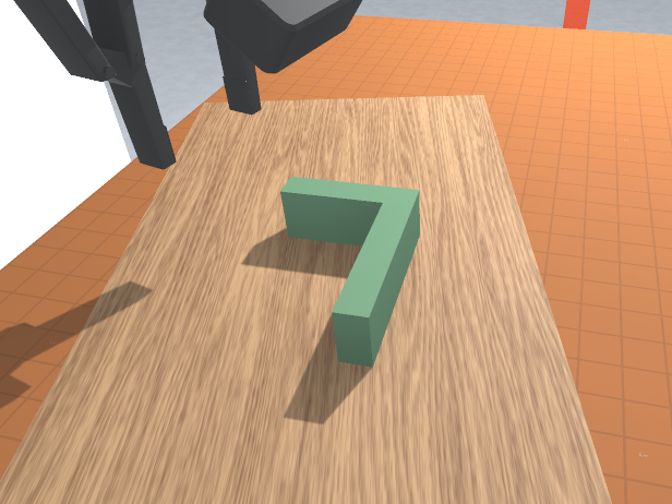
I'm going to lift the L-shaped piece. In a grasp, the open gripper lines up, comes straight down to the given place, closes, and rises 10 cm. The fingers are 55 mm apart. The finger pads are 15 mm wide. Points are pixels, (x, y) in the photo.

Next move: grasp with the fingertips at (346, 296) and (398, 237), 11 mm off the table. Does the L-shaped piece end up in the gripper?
No.
